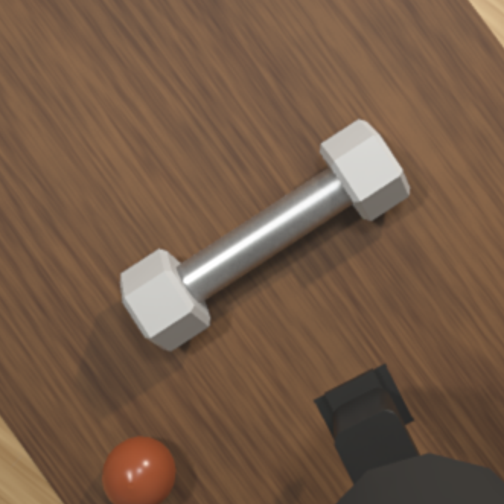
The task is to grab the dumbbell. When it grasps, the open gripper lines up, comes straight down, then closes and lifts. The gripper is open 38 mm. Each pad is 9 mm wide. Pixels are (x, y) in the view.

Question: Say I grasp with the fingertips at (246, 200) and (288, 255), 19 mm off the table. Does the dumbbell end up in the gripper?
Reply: Yes.
